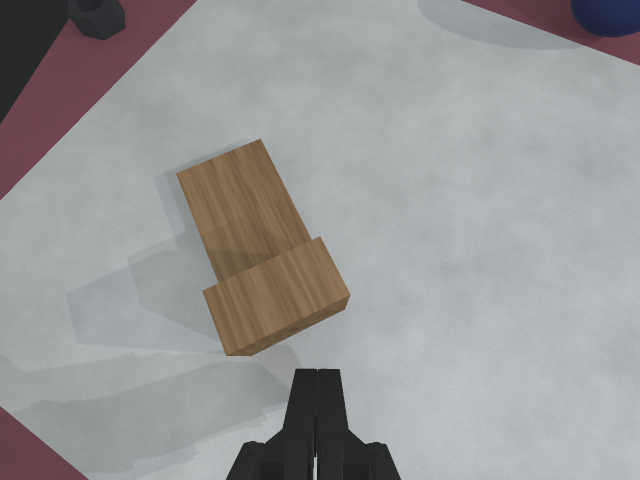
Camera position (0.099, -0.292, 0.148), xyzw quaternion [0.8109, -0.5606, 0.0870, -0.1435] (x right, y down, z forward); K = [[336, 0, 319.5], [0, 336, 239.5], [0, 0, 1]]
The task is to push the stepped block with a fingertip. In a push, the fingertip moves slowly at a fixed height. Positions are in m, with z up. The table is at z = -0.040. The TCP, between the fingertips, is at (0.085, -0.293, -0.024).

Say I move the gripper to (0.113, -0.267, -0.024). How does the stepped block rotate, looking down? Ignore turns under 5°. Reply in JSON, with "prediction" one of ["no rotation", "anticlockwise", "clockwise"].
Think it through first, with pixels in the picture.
The push goes from (317, 387) to (288, 312).
In the picture, it goes mostly up.
The center of mass is at (267, 265).
The push's line passes through the center of mass.
Pushing up, through the center of mass, slides it with almost no turn.
Answer: {"prediction": "no rotation"}
